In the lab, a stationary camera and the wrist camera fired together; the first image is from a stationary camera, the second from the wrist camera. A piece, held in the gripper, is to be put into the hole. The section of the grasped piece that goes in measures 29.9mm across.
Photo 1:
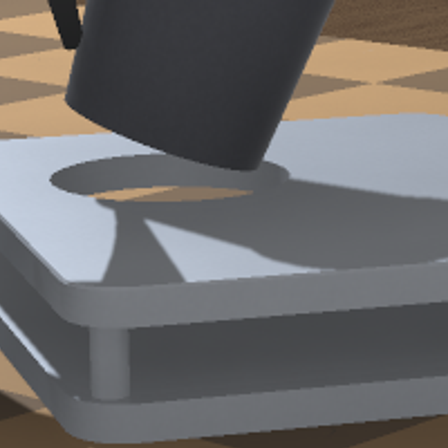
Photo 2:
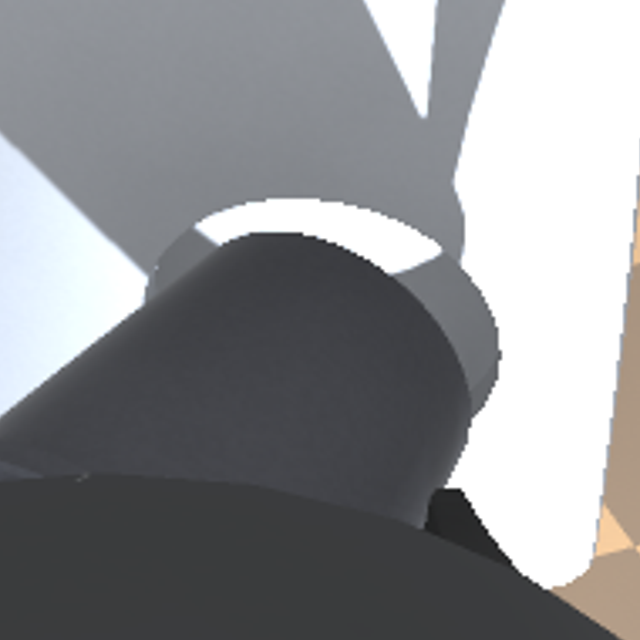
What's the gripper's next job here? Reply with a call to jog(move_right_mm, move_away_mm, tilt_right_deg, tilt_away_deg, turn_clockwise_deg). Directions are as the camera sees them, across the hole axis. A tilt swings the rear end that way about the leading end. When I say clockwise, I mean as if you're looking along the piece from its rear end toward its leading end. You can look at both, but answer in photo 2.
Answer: jog(-1.0, 4.1, 20, 0, 0)
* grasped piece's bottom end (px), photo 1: (162,132)
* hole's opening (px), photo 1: (170,176)
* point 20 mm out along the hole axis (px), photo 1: (166,39)
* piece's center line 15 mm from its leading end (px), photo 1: (195,33)
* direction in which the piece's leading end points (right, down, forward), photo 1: [-0.33, 0.89, 0.32]
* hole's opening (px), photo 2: (319,343)
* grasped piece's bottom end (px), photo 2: (324,369)
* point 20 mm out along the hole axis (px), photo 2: (281,499)
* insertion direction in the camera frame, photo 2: [0.21, -0.77, 0.60]
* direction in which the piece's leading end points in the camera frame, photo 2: [0.53, -0.64, 0.55]
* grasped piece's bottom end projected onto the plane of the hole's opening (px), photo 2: (336,316)
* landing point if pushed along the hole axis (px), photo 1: (163,182)
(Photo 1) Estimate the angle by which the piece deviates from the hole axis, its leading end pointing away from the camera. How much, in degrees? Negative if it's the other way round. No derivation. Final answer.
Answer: 0
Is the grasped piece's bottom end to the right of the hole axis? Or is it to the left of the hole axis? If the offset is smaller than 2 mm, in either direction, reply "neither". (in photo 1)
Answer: neither
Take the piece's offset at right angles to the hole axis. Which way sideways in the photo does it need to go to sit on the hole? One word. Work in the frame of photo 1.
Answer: right
